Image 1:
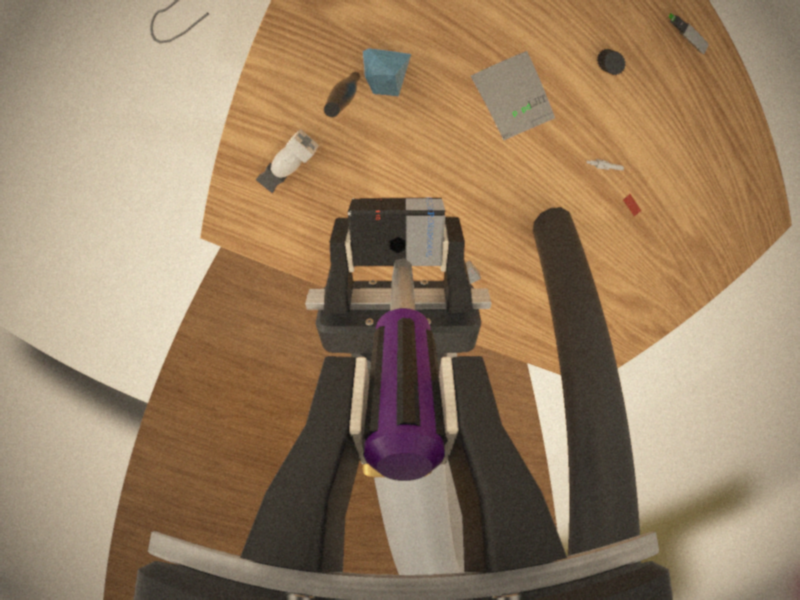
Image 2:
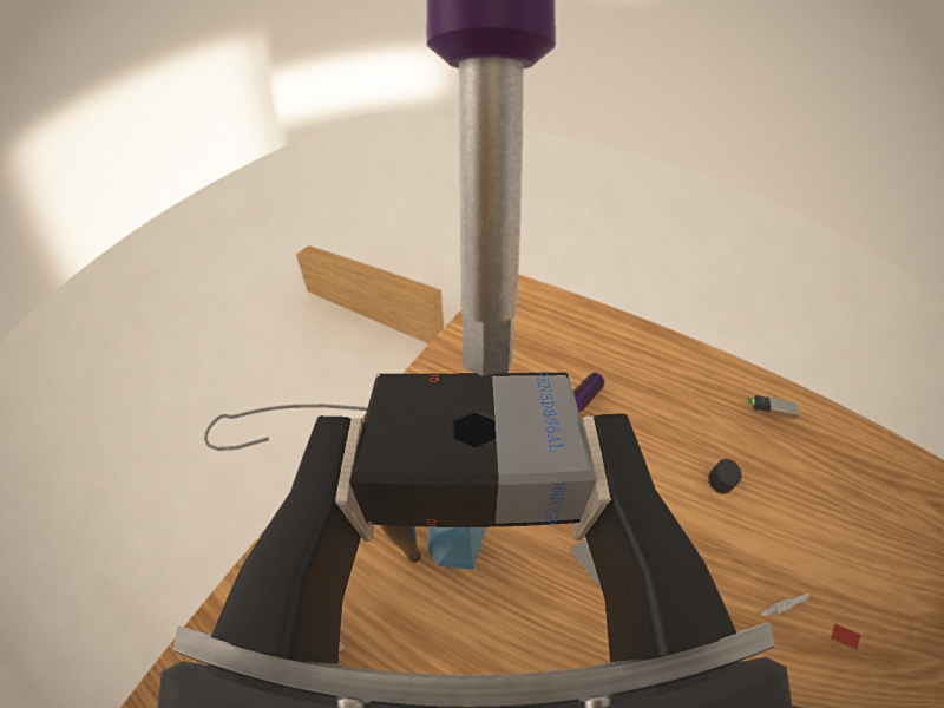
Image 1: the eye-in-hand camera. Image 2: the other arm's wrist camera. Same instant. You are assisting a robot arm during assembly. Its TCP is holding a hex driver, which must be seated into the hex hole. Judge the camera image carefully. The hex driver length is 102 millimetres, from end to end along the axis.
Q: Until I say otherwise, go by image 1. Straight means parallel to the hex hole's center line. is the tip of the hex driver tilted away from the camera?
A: yes

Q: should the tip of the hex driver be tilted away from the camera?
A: no

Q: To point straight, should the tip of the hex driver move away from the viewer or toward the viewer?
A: toward

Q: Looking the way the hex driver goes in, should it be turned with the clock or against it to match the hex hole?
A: Against it

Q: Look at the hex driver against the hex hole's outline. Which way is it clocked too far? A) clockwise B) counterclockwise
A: A

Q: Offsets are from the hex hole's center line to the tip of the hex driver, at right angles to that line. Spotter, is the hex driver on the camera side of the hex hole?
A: No

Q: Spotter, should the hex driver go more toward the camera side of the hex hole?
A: Yes

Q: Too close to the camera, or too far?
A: Too far.

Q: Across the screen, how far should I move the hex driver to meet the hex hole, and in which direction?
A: 2.2 mm to the left

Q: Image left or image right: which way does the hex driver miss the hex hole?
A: Image right
